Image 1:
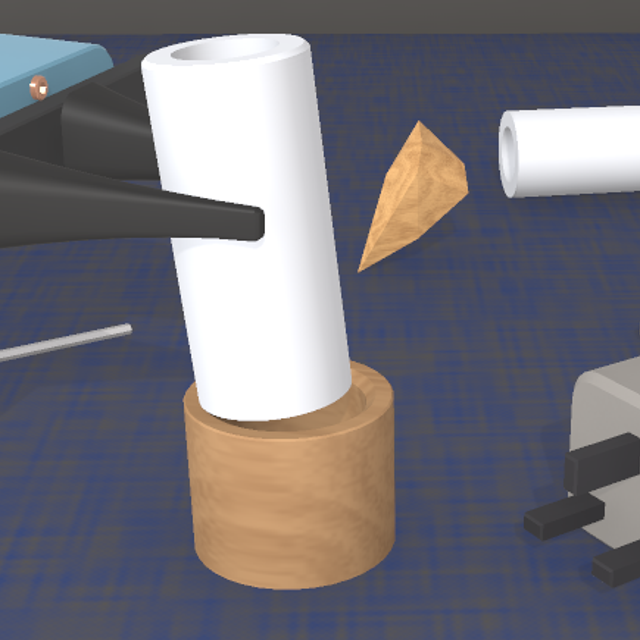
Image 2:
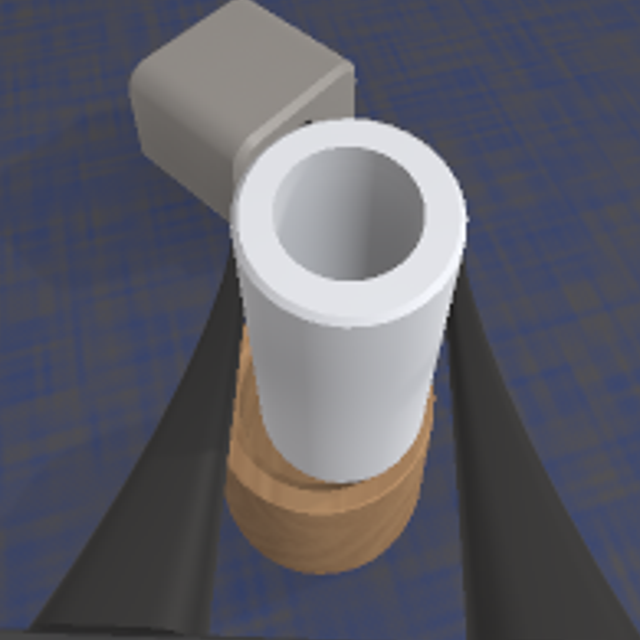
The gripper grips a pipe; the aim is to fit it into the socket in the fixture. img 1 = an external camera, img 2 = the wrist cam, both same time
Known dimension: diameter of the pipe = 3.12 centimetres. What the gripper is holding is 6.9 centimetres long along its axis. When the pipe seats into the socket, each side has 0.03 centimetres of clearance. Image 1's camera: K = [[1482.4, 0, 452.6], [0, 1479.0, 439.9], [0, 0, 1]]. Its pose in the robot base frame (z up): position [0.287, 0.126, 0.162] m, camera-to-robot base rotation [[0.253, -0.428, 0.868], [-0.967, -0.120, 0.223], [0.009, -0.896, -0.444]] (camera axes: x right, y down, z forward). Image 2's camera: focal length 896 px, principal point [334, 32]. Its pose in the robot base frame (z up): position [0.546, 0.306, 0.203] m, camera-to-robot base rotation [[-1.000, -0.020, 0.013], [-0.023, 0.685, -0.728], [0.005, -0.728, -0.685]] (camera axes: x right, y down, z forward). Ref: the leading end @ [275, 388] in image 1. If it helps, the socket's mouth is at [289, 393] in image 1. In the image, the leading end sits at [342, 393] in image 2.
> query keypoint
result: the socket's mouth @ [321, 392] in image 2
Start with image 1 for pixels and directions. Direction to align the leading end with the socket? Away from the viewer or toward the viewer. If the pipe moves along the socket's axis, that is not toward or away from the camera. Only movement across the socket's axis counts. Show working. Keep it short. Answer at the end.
Image 1: leading end at [275, 388], socket at [289, 393]
Image 2: leading end at [342, 393], socket at [321, 392]
Let g be the gap along the axis, d the offset away from image 1's camera, and s the offset to the right in image 1
s ≈ -2.7 mm
In image 1 it looks 1.1 mm out along the axis: 0.91 g + 0.41 d = 1.1
In image 2 it looks 4.0 mm across the axis (right is positive): -0.94 d - 0.33 s = 4.0
Solving: g = 2.7 mm, d = -3.3 mm
So: away
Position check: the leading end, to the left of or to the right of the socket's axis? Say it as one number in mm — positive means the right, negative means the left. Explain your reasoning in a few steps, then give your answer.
Leading end at [275, 388], socket at [289, 393]
Gap along the axis ≈ 2.7 mm
Pushed straight in, it lands at [276, 400]
Its miss has a component of 13.2 px to the left
Scale that way ≈ 4.89 px/mm
Offset = 13.2 / 4.89 = 2.7 mm
So: -2.7
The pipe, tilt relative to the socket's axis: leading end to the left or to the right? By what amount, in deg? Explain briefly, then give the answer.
Leading end at [275, 388]
50 mm back along its center line: [239, 147]
If it were straight, that would be at [263, 148]
The difference has a component of 24.2 px to the left
At about 5.32 px/mm, that's 24.2 / 5.32 = 4.5 mm
Its upper end leans asin(4.5 / 50) = 5° that way, so its leading end points to the right
So: right, 5°
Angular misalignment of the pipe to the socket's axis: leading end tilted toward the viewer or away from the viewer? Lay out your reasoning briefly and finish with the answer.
Leading end at [275, 388]
50 mm back along its center line: [239, 147]
If it were straight, that would be at [263, 148]
The difference has a component of 2.3 px away from the viewer
At about 1.4 px/mm, that's 2.3 / 1.4 = 1.6 mm
Its upper end leans asin(1.6 / 50) = 2° that way, so its leading end points toward the viewer
So: toward
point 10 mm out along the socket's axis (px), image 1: [287, 349]
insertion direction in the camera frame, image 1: [-0.01, 0.90, 0.44]
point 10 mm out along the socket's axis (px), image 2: [321, 368]
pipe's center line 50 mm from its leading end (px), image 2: [346, 274]
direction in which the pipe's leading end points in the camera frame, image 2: [-0.01, 0.66, 0.75]
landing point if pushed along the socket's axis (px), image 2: [342, 400]
